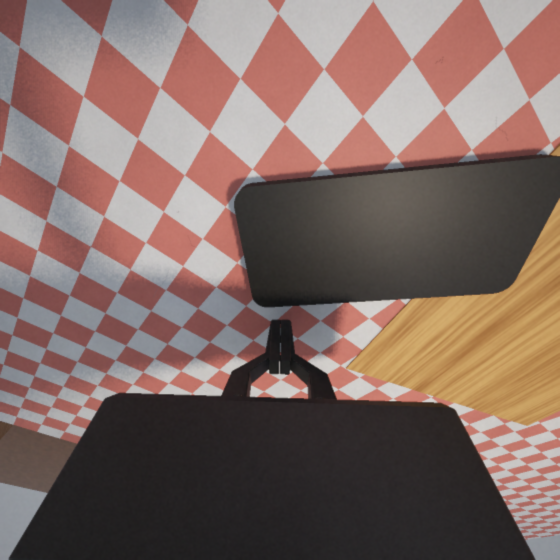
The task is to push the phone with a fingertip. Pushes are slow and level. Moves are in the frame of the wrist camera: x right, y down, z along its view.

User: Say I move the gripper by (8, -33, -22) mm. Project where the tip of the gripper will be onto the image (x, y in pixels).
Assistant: (294, 275)

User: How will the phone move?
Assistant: It slides, and turns clockwise by about 15° (seen from above).
